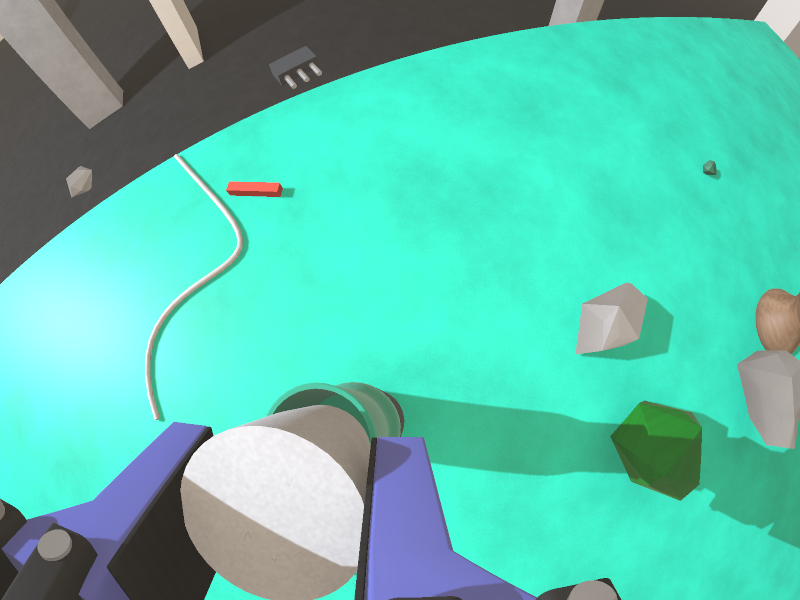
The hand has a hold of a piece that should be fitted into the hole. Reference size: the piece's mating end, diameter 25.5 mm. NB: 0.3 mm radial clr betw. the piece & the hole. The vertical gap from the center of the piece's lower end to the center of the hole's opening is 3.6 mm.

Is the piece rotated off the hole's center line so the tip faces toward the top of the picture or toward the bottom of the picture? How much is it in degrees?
8° up
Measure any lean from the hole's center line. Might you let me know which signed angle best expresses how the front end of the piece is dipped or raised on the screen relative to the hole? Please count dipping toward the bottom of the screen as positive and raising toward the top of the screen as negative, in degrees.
-8°
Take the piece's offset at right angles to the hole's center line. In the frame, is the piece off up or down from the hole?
down
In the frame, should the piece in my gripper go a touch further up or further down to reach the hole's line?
up
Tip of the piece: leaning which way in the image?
Left
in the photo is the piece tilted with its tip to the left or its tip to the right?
left
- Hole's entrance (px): (316, 442)
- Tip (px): (323, 451)
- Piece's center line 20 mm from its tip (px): (302, 477)
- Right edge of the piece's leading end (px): (371, 452)
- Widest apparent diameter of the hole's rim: 107 px
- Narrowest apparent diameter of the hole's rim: 101 px
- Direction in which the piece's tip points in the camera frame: [0.00, 0.13, 0.99]
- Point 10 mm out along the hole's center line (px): (305, 446)
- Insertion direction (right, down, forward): [0.03, 0.27, 0.96]
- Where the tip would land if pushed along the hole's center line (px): (327, 449)
